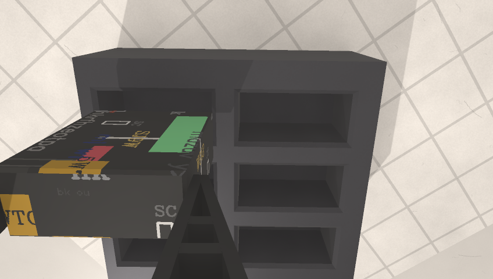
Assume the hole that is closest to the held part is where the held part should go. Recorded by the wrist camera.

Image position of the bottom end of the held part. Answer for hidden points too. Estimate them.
[156, 133]
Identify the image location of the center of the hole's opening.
[155, 117]
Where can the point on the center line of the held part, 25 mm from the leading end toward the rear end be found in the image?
[137, 155]
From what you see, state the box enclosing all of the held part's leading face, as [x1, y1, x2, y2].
[99, 111, 211, 154]
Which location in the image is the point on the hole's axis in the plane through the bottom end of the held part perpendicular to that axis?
[147, 125]
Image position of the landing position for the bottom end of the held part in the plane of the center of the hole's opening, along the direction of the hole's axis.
[163, 125]
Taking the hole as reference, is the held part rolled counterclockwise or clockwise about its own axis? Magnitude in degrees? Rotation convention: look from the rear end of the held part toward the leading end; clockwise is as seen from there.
0.0°
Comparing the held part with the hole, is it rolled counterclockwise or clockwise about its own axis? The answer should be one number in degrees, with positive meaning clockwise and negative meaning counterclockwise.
0.0
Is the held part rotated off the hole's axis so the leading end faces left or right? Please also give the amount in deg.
0.6° right
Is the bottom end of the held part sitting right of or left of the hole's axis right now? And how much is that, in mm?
3.4 mm right
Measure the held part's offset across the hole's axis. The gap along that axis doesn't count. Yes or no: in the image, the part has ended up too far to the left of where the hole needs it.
No
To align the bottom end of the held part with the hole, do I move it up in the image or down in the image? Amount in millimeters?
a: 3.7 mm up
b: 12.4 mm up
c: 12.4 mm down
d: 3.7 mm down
a
